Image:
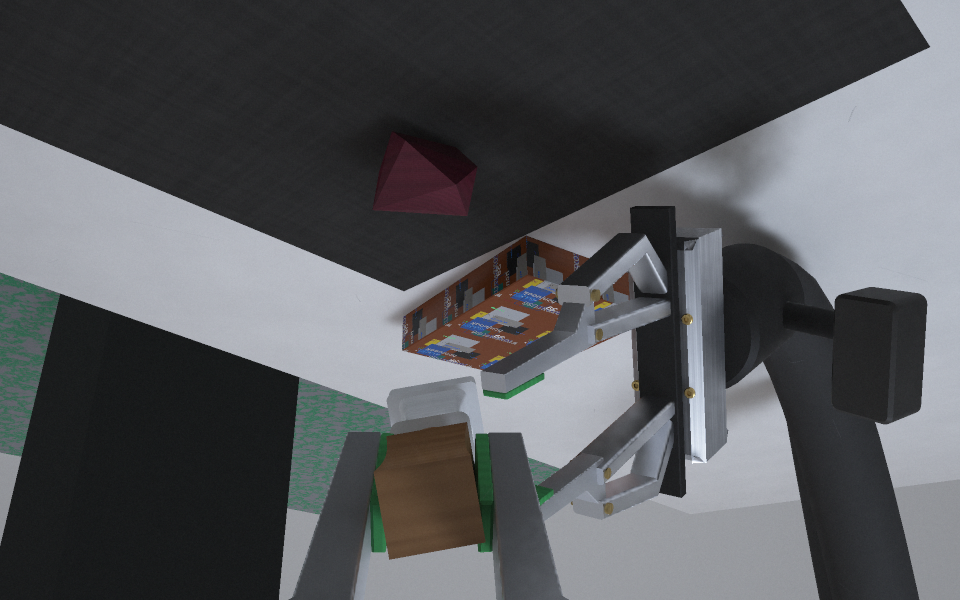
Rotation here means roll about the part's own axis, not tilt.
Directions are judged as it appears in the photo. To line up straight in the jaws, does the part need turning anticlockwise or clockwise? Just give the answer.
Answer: Clockwise

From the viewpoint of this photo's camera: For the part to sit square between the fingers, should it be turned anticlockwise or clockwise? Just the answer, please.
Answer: Clockwise

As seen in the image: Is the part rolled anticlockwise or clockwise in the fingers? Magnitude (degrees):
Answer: Anticlockwise, 10°
